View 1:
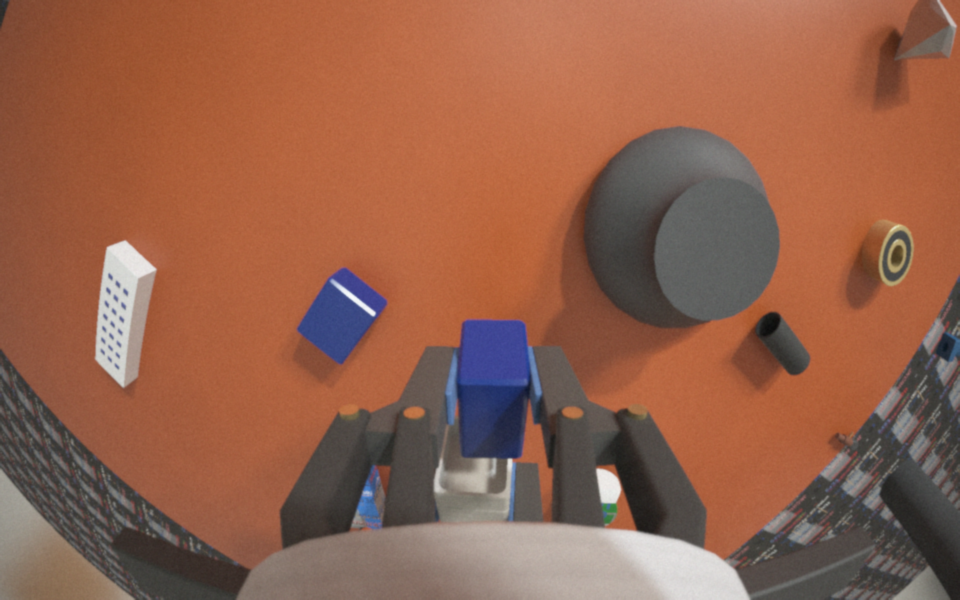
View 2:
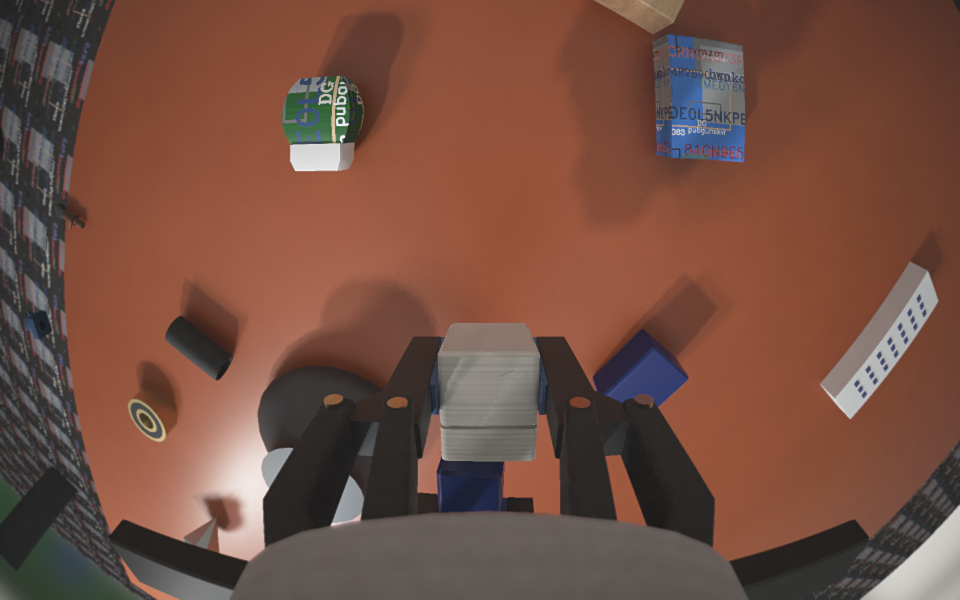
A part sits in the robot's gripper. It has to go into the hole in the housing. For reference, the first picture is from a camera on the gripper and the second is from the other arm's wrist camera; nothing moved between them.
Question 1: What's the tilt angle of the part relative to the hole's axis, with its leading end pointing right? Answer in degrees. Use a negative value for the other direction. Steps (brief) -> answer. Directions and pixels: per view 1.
Leading end at (491, 426)
30 mm back along its center line: (493, 364)
If it were straight, that would be at (492, 365)
The difference has a component of 1.4 px right
At about 3.28 px/mm, that's 1.4 / 3.28 = 0.4 mm
Its back end leans asin(0.4 / 30) = 1° that way, so its leading end points left
=> -1

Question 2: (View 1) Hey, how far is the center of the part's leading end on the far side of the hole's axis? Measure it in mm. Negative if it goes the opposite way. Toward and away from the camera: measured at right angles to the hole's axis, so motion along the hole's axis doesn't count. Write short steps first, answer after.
View 1: leading end at (491, 426), hole at (476, 453)
View 2: leading end at (473, 449), hole at (488, 432)
Let g be the gap along the axis, d the offset away from view 1's camera, and s the offset to the right in view 1
s ≈ 5.7 mm
In view 1 it looks 9.6 mm out along the axis: 0.57 g + 0.82 d - 0.03 s = 9.6
In view 2 it looks 6.0 mm out along the axis: 0.89 g - 0.46 d - 0.05 s = 6.0
Solving: g = 9.7 mm, d = 5.2 mm
=> +5.2

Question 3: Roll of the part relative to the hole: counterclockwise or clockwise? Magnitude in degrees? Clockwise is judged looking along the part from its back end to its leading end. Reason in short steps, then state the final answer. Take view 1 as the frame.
Across its leading end, its midline runs from (465, 426) to (517, 426)
Matched to the hole, that would run from (465, 424) to (517, 428)
So it's rolled about 4° counterclockwise
=> 4 deg counterclockwise

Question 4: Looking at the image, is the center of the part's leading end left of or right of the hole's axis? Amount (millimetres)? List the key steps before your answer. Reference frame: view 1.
Leading end at (491, 426), hole at (476, 453)
Gap along the axis ≈ 9.7 mm
Pushed straight in, it lands at (491, 442)
Its miss has a component of 15.5 px right
Scale that way ≈ 2.73 px/mm
Offset = 15.5 / 2.73 = 5.7 mm
=> 5.7 mm right
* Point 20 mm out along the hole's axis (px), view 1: (474, 419)
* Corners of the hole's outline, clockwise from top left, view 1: (450, 417), (510, 421), (505, 494), (437, 488)
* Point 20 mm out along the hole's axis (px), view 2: (488, 483)
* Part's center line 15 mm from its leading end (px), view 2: (473, 485)
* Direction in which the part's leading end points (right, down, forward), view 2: [0.01, -0.98, -0.19]
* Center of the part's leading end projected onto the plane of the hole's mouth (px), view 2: (473, 424)
